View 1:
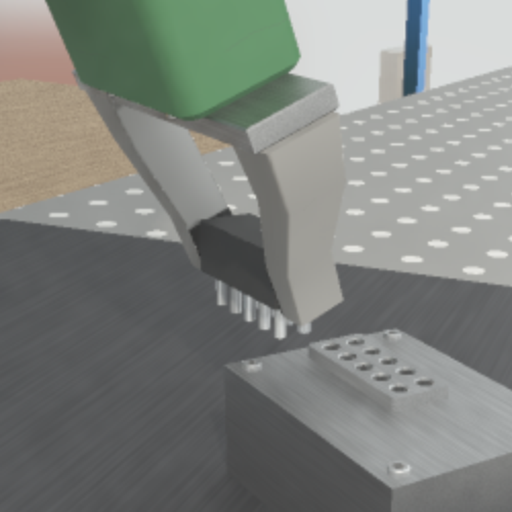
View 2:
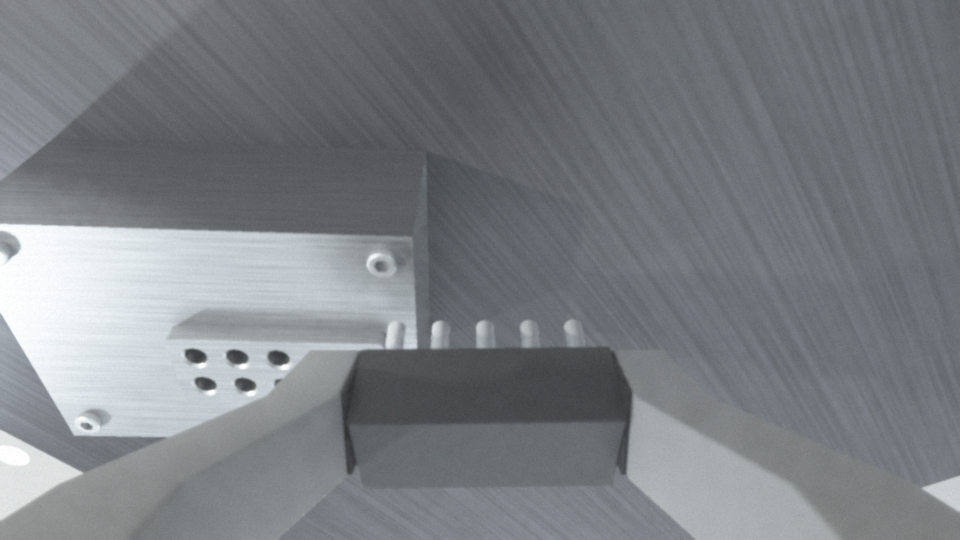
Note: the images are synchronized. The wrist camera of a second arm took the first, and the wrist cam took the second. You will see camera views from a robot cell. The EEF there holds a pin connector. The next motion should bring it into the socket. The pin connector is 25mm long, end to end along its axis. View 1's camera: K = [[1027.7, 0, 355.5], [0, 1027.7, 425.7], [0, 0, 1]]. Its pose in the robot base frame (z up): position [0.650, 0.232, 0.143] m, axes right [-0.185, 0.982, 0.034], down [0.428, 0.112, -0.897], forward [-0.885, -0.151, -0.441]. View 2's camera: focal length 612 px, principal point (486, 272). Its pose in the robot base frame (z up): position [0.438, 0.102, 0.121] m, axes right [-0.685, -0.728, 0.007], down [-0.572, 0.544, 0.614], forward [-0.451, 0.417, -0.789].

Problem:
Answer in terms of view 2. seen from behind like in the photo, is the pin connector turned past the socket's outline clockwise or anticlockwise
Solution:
anticlockwise

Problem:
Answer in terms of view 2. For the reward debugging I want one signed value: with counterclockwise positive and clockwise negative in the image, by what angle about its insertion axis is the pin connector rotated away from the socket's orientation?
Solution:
2°

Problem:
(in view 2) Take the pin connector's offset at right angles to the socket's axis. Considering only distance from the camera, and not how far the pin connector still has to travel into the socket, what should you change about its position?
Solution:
Move it farther from the camera

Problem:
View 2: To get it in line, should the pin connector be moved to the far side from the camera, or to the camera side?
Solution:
To the far side from the camera, 20 mm.

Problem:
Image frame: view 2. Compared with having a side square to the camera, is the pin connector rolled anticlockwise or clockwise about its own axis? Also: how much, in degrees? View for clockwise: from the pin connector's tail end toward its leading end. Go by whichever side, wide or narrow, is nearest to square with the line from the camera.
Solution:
1 degree clockwise

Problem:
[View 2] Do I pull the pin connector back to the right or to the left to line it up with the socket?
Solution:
left

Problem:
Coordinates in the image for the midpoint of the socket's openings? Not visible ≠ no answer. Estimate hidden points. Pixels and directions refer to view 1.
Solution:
(376, 363)

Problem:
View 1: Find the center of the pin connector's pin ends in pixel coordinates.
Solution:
(261, 317)

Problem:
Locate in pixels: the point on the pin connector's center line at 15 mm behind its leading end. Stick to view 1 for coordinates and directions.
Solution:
(261, 266)

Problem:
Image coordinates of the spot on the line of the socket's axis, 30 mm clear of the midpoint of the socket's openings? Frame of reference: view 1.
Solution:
(381, 254)

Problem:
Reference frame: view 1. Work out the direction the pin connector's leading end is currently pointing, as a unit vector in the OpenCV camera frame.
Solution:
[-0.04, 0.90, 0.43]

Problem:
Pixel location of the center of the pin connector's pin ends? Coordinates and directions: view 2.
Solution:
(485, 342)

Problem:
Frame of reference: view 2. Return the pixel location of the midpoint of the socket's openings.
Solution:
(281, 374)

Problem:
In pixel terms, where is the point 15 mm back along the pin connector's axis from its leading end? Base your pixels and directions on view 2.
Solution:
(486, 406)

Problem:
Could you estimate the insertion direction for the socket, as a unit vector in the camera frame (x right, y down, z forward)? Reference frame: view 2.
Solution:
[-0.01, -0.61, 0.79]

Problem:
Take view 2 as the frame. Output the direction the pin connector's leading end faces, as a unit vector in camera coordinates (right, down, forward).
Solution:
[-0.02, -0.62, 0.78]

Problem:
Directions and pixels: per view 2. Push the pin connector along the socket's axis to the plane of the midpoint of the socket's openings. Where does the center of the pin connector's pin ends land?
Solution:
(485, 333)

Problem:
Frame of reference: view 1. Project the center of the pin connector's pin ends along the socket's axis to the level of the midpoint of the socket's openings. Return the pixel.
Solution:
(261, 324)

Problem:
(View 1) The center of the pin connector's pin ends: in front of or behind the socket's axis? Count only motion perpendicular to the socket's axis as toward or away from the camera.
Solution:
Behind

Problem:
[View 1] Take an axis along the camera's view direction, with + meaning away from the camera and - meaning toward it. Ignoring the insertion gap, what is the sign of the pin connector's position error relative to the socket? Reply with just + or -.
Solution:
+
